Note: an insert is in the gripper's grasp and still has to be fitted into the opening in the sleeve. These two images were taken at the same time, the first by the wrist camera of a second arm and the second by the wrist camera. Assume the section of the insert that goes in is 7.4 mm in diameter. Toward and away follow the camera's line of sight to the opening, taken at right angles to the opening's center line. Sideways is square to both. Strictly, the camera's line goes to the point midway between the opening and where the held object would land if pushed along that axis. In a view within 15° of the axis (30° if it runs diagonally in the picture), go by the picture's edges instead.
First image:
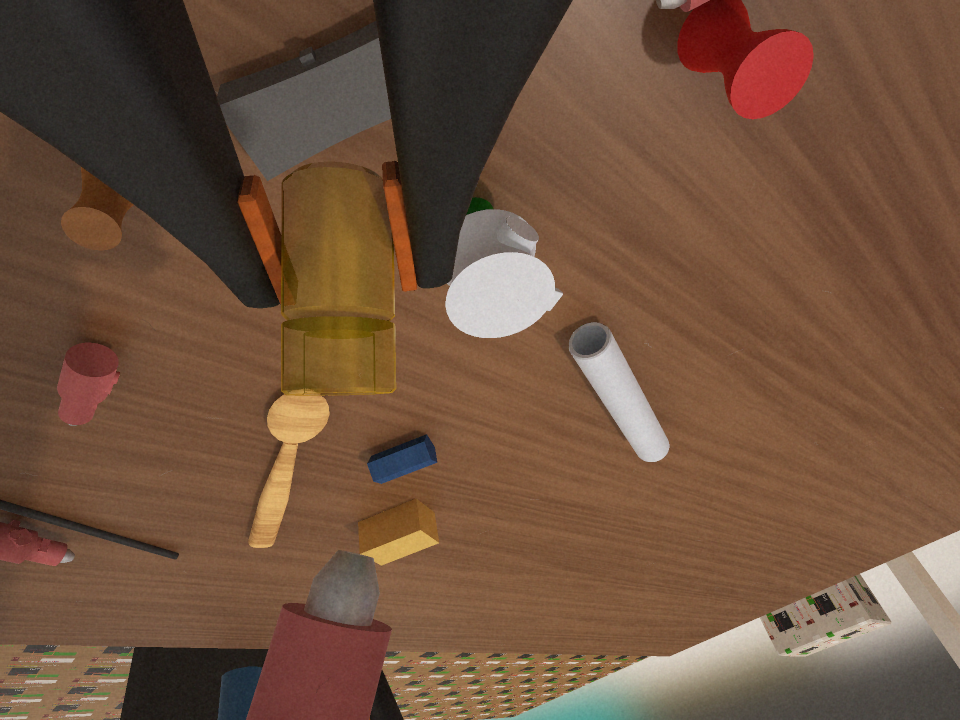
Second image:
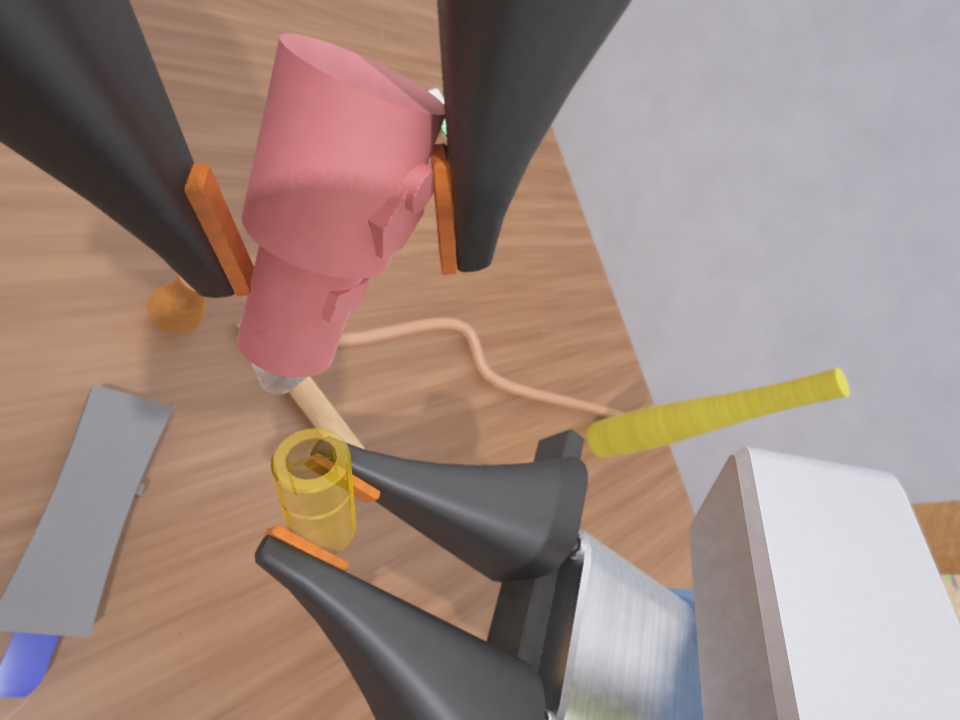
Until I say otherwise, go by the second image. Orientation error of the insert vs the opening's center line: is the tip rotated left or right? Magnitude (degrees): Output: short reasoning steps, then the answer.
Tip at (275, 384)
30 mm back along its center line: (337, 177)
If it were straight, that would be at (230, 177)
The difference has a component of 107.4 px right
At about 10.3 px/mm, that's 107.4 / 10.3 = 10.4 mm
Its tail end leans asin(10.4 / 30) = 20° that way, so its tip points left
Answer: 20° left

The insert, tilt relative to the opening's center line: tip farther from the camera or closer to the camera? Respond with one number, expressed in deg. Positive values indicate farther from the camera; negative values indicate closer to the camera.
-4
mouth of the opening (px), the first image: (340, 393)
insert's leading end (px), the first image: (356, 553)
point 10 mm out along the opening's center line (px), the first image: (340, 486)
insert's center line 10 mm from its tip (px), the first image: (327, 652)
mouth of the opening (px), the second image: (310, 458)
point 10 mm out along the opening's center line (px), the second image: (304, 419)
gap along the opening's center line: 17.7 mm
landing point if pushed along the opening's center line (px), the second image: (292, 458)
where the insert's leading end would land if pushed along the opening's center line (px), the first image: (354, 394)

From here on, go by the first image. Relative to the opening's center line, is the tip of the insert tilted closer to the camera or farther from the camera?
farther

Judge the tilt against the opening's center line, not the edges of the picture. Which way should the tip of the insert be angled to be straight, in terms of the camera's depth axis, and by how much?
Toward the camera, 11°
